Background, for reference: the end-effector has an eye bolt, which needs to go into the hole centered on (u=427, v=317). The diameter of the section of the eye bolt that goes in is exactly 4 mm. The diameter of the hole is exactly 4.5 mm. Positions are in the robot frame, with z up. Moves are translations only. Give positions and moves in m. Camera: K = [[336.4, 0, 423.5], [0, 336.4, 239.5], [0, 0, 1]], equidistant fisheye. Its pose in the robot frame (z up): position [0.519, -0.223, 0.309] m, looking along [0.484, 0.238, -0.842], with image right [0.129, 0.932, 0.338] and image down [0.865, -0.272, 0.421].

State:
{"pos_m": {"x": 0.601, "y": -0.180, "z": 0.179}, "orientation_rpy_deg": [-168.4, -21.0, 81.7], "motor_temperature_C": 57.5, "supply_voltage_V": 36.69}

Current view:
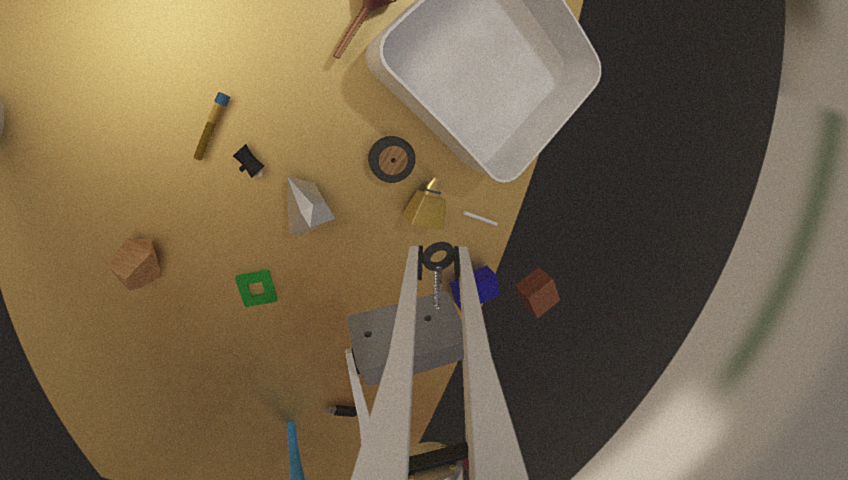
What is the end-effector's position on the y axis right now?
-0.180 m
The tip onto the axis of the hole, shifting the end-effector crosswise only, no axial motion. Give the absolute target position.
{"x": 0.598, "y": -0.182, "z": 0.170}
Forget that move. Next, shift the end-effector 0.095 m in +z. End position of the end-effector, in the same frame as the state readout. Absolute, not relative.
{"x": 0.601, "y": -0.180, "z": 0.274}
